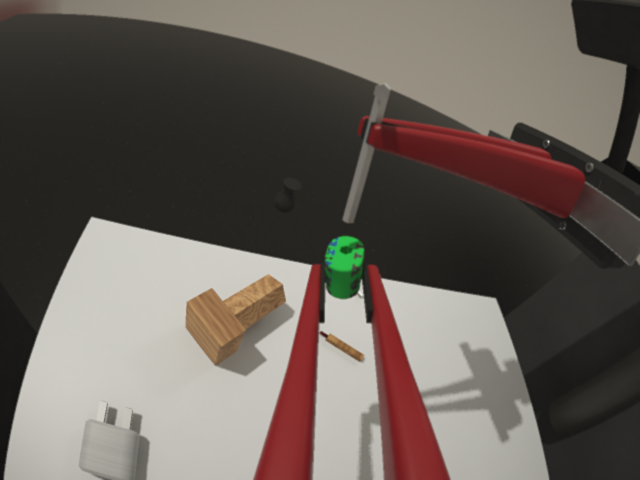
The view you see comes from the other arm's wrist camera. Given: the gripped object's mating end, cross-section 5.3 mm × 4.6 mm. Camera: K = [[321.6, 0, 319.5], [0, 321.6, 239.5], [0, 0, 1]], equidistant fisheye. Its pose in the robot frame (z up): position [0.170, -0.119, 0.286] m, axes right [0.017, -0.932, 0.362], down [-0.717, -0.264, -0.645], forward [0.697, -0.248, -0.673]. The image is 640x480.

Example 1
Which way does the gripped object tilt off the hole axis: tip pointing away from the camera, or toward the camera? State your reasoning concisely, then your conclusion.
If it were straight, the gripped object would be seen about 53° from end-on
It's seen about 64° from end-on
Its tail end leans 64 - 53 = 11° away from the camera, so its tip points toward the camera
Final answer: toward
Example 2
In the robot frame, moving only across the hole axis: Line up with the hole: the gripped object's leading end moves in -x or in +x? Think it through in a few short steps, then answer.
Move right ≈ -0.4 mm, along [-0.07, -0.92, 0.39]
Move away from the camera ≈ -1.9 mm, along [0.99, -0.10, -0.06]
x: -0.4 × -0.07 + -1.9 × 0.99 = -1.9 mm
Final answer: -x
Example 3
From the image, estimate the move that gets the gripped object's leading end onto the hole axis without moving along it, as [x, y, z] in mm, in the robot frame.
[-1.9, 0.6, -0.1]
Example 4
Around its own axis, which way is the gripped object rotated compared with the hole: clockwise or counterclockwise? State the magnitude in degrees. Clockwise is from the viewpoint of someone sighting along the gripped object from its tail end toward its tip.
Unclear from this view: somewhere between 12° clockwise and 17° counterclockwise. I'd look again from closer, or from another side.
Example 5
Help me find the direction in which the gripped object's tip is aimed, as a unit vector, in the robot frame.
[-0.24, -0.16, -0.96]
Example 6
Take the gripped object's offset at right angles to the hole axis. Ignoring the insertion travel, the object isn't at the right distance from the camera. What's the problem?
It's too far from the camera.
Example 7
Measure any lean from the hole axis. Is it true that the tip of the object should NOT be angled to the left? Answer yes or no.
yes
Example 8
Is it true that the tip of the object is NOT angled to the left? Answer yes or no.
no
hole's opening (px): (346, 249)
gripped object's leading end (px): (348, 220)
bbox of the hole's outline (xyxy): [340, 245, 352, 253]
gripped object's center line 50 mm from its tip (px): (380, 100)
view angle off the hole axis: 48°
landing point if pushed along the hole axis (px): (347, 246)
